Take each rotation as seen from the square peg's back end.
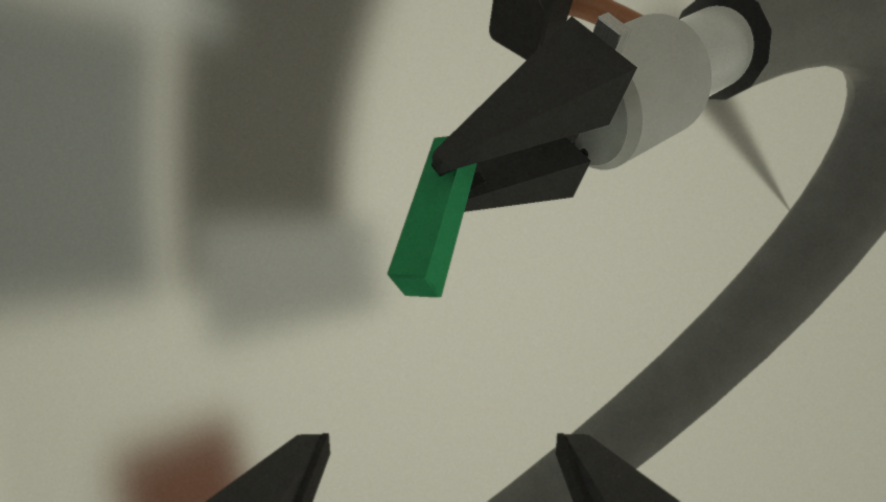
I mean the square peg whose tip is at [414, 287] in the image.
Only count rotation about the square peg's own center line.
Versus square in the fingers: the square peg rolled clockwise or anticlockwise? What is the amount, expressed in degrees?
Clockwise, 23°
